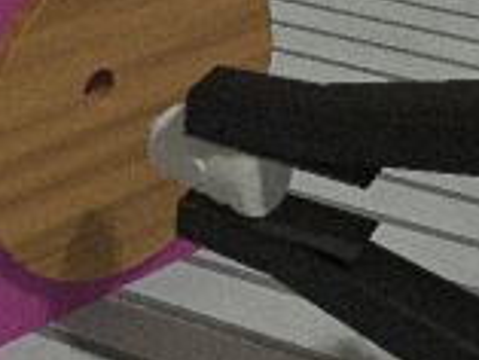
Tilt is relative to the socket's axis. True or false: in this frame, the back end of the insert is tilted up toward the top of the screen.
True

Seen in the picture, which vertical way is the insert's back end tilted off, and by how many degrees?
Up, 3°

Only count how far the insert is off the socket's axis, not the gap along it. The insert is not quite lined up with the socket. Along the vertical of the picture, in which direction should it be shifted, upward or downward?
Upward

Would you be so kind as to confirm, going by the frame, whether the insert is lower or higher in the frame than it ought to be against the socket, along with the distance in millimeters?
Lower, 1.8 mm

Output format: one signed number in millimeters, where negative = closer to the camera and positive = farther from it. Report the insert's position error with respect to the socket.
-2.1

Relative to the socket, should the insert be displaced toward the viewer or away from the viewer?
Away from the viewer
